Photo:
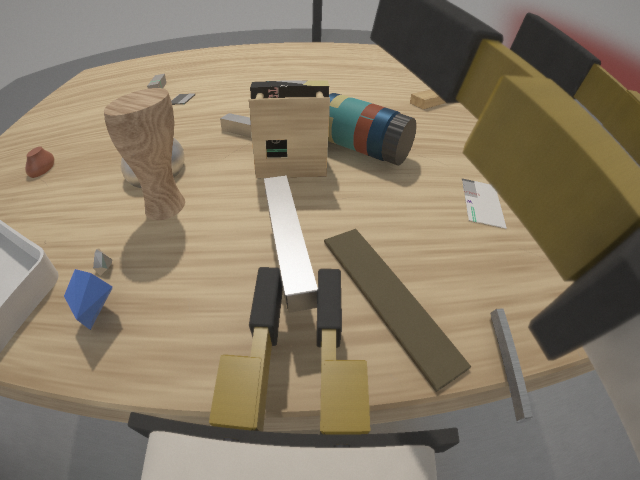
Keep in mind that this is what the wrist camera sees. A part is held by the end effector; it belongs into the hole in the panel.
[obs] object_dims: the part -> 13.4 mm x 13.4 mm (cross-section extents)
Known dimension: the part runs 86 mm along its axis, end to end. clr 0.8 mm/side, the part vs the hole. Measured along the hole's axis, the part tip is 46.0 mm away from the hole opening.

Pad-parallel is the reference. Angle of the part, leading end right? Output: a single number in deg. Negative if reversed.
-13.9

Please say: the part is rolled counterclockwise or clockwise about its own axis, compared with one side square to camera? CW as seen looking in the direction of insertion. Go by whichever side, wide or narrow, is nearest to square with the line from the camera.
Clockwise

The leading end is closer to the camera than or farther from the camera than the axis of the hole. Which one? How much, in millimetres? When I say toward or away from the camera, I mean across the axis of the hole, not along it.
0.9 mm closer

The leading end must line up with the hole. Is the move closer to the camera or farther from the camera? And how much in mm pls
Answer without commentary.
0.9 mm farther

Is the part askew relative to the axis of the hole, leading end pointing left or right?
Left

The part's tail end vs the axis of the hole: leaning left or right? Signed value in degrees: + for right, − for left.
+8.9

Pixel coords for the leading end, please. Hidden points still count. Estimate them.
(275, 185)

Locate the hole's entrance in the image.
(276, 149)

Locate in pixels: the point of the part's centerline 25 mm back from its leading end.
(281, 211)

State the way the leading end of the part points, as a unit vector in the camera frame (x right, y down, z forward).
[-0.22, -0.68, 0.70]

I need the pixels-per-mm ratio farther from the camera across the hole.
1.2

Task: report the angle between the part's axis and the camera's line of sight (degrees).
35.1

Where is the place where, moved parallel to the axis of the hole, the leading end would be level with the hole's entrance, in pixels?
(278, 148)
